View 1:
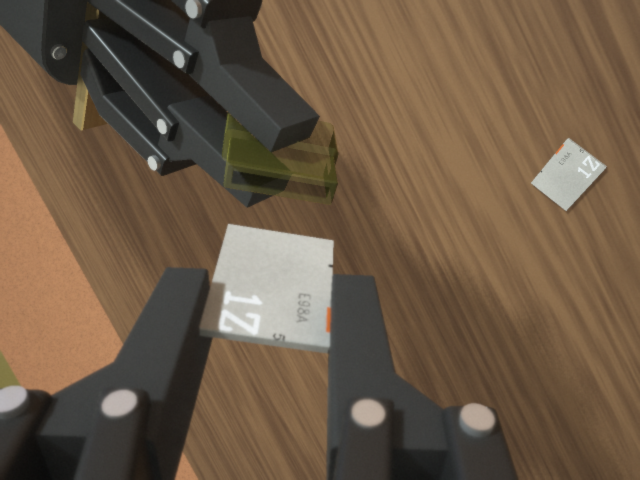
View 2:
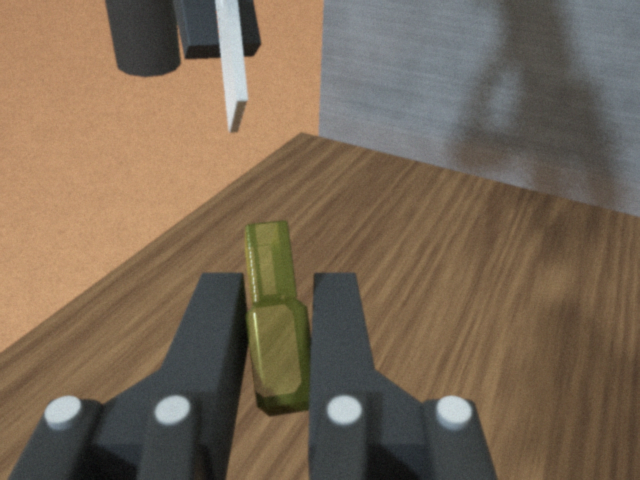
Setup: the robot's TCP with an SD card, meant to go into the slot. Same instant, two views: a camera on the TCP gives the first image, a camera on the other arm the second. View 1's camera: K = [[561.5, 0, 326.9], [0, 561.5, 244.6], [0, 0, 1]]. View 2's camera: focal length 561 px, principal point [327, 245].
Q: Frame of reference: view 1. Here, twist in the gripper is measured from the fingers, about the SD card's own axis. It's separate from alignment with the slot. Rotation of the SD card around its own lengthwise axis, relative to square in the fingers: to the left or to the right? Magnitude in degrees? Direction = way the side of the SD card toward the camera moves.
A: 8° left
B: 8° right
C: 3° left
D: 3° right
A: B
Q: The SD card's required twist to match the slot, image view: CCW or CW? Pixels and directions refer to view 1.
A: CW
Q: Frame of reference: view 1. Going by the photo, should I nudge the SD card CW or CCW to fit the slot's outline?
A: Nudge it 4° CW.
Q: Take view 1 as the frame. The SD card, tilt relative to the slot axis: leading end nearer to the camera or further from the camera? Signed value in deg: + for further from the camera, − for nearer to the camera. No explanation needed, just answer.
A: 1
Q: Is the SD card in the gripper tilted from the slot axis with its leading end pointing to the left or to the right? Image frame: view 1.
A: right
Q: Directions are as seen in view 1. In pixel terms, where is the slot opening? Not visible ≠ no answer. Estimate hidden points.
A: [281, 185]
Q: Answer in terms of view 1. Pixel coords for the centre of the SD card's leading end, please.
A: [280, 235]
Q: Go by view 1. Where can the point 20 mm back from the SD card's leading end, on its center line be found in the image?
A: [271, 296]
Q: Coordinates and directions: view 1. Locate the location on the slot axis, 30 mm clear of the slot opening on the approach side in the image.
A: [282, 259]
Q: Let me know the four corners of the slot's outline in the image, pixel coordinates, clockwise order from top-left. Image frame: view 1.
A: [233, 170], [330, 187], [326, 199], [231, 183]
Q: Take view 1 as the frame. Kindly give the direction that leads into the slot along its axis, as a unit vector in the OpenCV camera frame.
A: [-0.07, -0.63, 0.77]
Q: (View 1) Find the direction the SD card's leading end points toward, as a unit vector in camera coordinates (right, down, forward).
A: [0.03, -0.62, 0.78]
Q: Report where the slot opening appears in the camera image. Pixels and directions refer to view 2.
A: [263, 235]
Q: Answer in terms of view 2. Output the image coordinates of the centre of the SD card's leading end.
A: [237, 118]
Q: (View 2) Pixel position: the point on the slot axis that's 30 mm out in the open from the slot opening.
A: [246, 95]
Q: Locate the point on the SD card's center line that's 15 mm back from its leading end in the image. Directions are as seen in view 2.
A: [230, 46]
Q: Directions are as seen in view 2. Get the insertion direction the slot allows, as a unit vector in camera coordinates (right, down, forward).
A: [0.13, 0.98, -0.13]
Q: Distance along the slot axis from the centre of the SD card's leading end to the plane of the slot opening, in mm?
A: 24.7 mm
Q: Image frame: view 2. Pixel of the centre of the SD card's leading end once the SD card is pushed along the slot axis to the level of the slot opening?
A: [251, 236]
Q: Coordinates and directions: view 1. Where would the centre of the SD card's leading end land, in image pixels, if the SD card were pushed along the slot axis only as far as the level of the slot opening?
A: [279, 176]
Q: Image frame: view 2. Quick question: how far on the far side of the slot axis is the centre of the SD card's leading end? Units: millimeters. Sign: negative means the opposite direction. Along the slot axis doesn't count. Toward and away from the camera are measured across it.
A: -1.0
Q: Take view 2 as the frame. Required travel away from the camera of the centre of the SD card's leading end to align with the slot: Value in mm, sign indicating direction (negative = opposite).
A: 1.0
